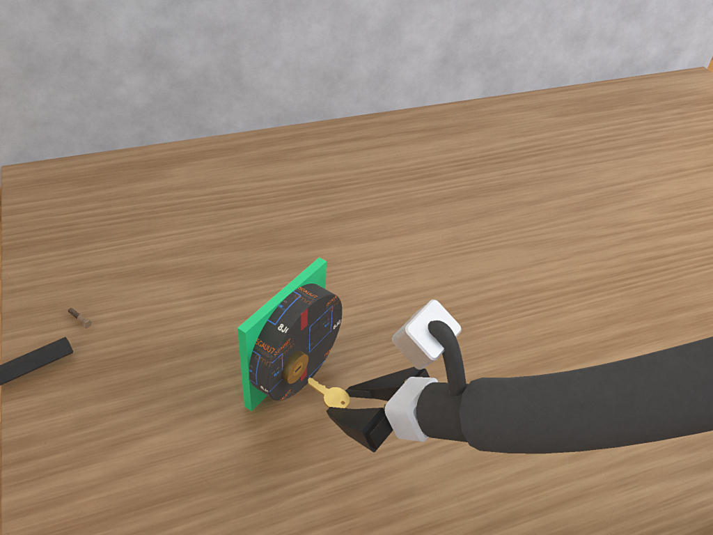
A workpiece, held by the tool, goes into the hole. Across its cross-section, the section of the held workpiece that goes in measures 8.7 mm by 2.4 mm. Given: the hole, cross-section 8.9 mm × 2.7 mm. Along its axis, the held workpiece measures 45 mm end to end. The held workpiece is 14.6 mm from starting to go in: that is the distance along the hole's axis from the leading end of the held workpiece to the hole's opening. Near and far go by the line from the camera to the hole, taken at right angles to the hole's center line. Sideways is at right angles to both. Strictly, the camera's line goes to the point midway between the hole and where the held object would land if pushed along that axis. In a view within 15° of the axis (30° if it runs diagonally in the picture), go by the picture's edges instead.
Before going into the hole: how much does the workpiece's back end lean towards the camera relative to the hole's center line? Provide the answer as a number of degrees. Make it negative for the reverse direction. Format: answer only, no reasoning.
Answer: -7.5
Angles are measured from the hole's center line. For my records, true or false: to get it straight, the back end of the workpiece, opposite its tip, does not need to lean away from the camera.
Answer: True
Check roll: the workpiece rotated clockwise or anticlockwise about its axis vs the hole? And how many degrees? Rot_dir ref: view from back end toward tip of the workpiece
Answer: Hard to tell from this view: somewhere between 35.0° clockwise and 16.0° anticlockwise. I'd look again from closer, or from another side.
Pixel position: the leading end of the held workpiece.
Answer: (308,379)
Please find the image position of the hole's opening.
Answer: (298,369)
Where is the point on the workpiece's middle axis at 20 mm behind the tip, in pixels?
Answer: (325,391)
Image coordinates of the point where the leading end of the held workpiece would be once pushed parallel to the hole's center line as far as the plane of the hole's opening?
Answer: (296,371)
